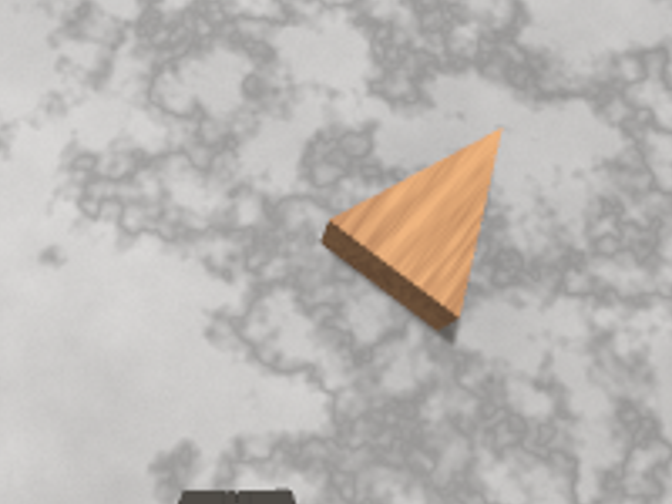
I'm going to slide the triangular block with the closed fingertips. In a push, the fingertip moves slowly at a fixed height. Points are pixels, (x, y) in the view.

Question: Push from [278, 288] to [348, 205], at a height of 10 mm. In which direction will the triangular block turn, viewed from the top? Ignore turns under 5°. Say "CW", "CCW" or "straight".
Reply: CW
